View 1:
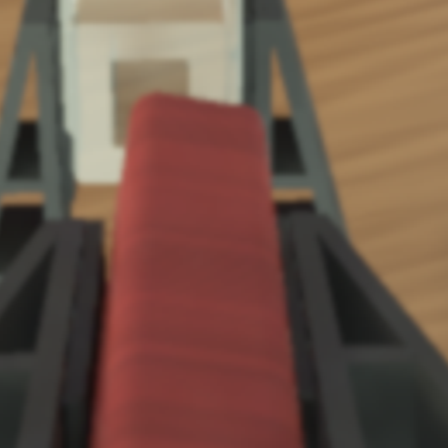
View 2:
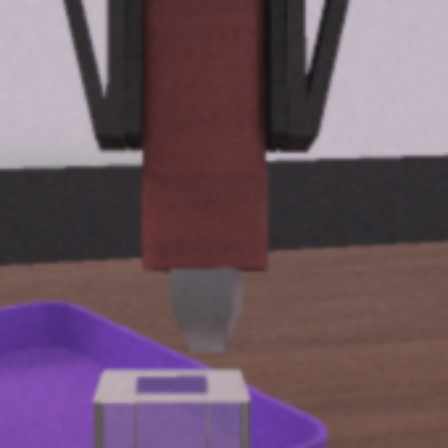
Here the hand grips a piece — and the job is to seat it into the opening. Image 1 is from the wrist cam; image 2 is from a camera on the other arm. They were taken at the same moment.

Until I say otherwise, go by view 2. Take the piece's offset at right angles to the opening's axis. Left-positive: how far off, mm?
-3.4 mm

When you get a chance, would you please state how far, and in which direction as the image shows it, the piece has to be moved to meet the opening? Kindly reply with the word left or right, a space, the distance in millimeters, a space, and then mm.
left 3.4 mm

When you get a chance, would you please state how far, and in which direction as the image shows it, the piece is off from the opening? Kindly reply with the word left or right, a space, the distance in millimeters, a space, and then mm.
right 3.4 mm

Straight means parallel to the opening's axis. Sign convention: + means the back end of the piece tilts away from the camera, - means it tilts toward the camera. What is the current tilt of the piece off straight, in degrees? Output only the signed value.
+7.0

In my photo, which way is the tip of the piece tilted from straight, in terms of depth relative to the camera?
Toward the camera

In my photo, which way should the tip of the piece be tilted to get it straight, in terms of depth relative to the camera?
Away from the camera
